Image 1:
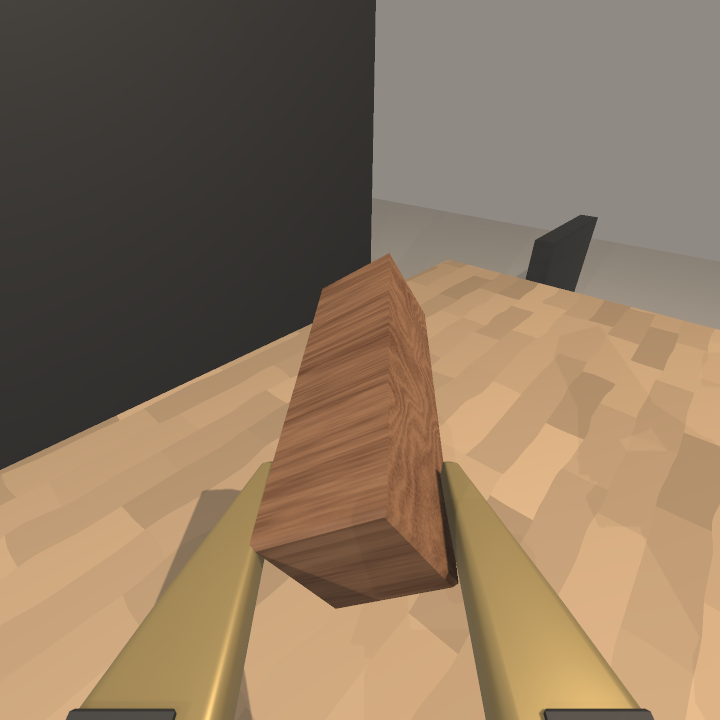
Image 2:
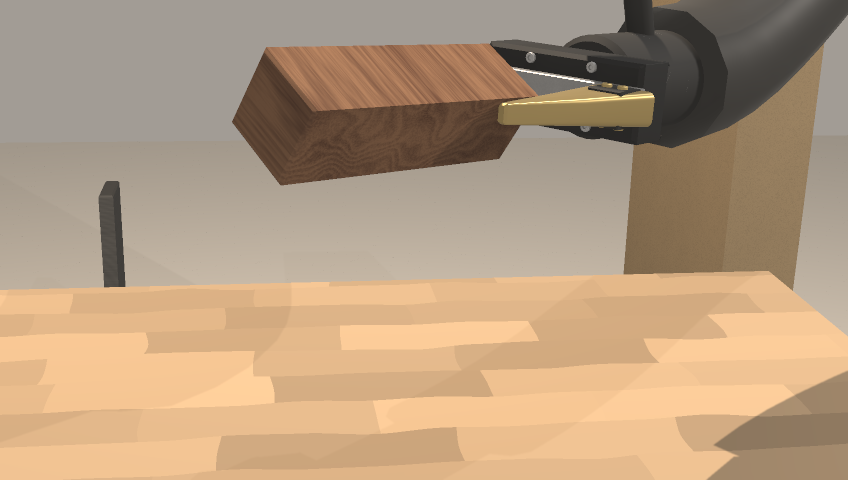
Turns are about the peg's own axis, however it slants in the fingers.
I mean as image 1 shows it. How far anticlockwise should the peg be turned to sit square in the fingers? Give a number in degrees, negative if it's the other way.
-31.1

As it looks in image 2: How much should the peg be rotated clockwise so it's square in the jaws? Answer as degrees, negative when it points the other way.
-31.1

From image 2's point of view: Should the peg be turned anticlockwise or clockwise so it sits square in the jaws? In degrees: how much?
anticlockwise, 31.1°
